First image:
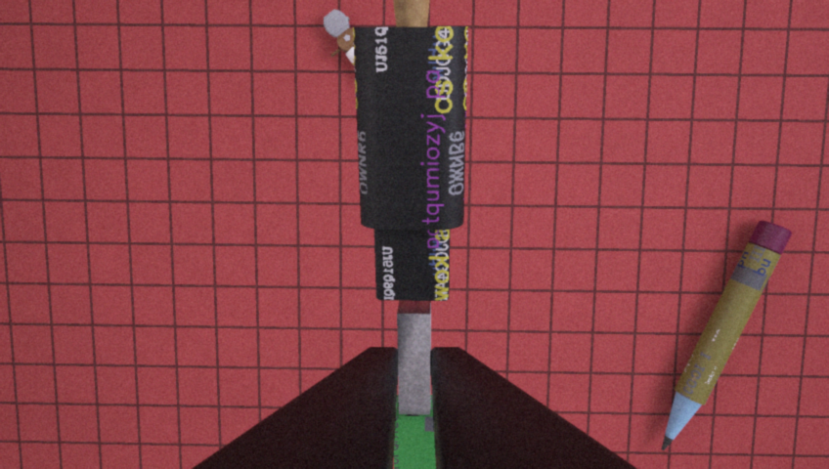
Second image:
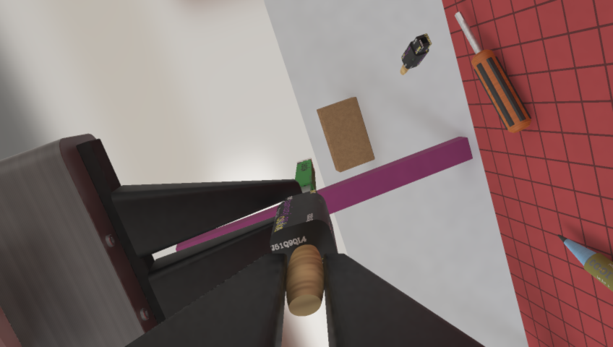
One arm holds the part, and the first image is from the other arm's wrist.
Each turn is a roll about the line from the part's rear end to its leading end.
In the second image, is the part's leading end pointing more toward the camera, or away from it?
Away
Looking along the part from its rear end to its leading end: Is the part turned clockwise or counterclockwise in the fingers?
Counterclockwise
